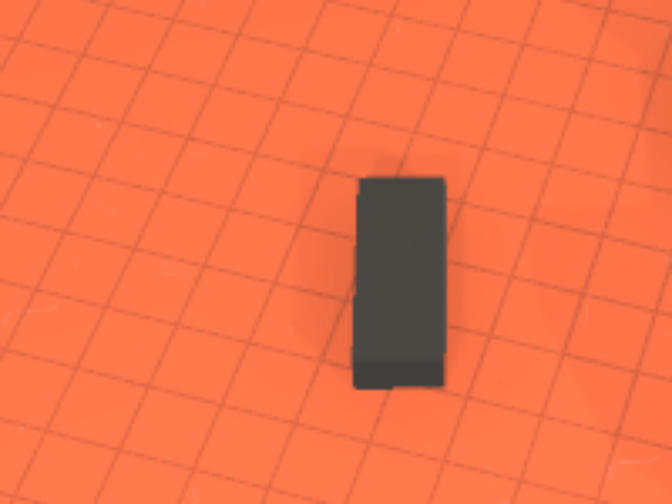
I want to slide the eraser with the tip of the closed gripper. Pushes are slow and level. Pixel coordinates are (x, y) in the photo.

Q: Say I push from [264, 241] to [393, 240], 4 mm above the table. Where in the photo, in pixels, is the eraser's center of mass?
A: [400, 280]

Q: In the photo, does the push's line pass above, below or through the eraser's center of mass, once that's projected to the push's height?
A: Above it

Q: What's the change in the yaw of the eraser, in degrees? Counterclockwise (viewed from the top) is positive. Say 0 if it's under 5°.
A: -40
